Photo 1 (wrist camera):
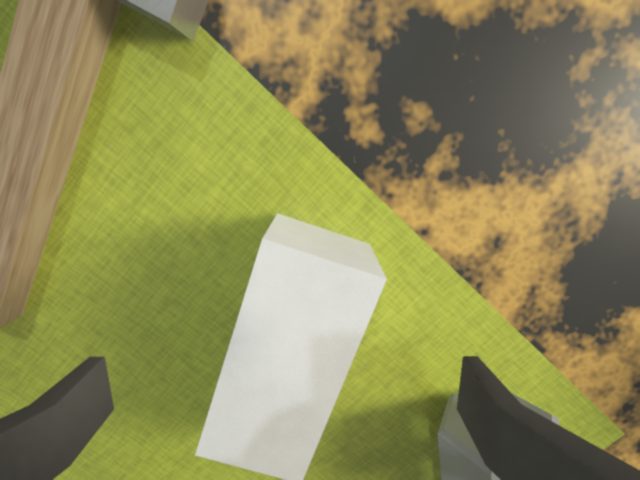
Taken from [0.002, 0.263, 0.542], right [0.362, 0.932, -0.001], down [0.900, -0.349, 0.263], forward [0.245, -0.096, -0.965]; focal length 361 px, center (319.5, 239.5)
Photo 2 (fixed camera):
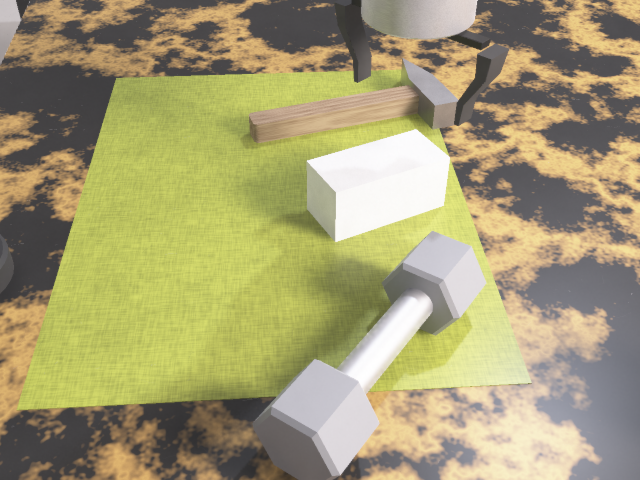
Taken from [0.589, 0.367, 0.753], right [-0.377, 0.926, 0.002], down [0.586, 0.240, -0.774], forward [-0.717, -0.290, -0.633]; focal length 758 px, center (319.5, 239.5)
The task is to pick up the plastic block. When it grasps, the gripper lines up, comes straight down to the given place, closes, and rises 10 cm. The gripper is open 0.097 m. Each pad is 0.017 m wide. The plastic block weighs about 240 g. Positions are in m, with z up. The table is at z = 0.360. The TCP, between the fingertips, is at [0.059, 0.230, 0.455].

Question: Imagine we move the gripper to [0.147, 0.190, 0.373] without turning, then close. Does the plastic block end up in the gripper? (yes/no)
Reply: no
